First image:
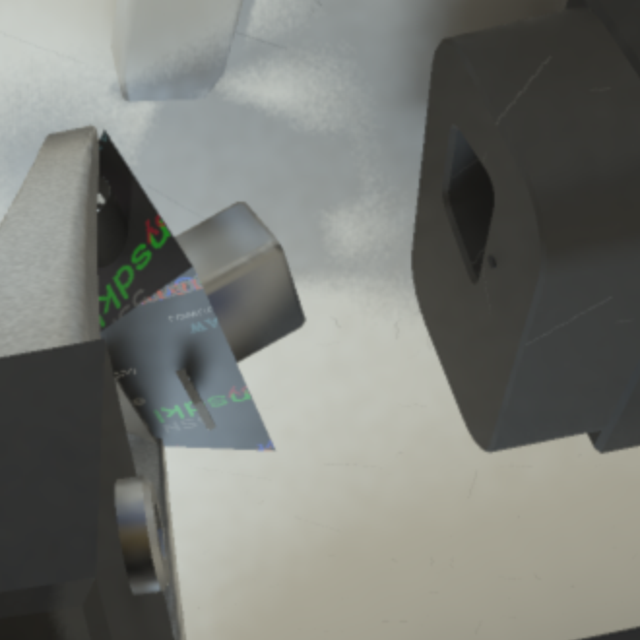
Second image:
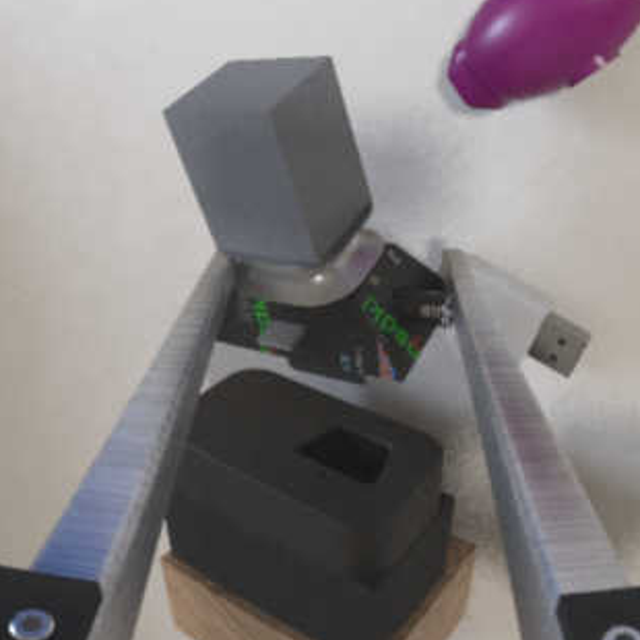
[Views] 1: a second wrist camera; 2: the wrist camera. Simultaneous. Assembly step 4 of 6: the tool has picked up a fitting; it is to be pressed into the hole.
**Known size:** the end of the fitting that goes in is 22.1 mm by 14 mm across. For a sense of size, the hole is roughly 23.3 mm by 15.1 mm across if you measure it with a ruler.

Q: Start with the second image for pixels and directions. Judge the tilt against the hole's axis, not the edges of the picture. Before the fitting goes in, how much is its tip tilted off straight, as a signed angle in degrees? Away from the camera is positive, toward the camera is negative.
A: +9°
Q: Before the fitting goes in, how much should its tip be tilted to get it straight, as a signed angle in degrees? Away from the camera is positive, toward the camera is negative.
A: -9°
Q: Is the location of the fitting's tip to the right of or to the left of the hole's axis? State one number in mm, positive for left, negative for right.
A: +2.0
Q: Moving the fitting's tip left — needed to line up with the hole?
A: No
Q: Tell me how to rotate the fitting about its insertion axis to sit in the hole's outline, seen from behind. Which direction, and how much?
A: Clockwise, 4 degrees
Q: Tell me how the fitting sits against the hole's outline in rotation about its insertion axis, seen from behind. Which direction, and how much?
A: Counterclockwise, 4 degrees
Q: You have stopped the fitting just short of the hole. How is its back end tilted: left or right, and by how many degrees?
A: Left, 14°
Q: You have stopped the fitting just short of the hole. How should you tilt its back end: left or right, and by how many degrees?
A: Right, 14°
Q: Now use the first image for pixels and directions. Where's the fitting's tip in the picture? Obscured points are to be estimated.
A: (273, 257)
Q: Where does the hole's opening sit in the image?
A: (465, 201)
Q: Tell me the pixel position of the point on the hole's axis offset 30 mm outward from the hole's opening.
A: (263, 246)
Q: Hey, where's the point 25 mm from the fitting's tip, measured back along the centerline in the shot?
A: (128, 338)
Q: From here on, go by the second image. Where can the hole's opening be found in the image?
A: (348, 450)
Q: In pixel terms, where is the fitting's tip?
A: (340, 358)
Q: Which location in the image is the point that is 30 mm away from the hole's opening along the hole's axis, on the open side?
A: (349, 353)
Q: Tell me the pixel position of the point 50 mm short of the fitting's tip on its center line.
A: (278, 177)
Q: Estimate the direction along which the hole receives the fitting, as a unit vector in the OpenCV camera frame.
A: [0.02, 0.95, 0.31]
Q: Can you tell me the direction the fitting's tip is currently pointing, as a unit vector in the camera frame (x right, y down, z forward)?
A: [0.27, 0.86, 0.43]
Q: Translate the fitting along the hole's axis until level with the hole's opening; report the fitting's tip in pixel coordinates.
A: (340, 451)
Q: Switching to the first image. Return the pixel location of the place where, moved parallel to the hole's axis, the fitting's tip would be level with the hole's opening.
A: (467, 214)
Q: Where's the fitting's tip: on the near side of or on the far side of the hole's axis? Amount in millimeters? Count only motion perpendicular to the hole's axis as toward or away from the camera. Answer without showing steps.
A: Far side, 0.6 mm
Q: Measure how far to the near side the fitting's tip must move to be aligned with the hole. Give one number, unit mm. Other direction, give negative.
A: +0.6
